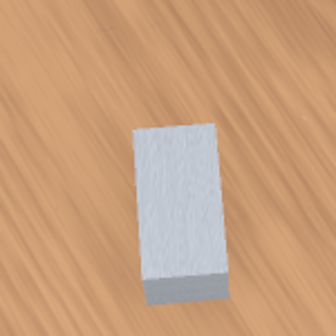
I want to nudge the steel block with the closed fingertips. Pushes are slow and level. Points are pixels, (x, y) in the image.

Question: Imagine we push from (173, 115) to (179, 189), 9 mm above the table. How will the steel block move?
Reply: It slides along with almost no turn.
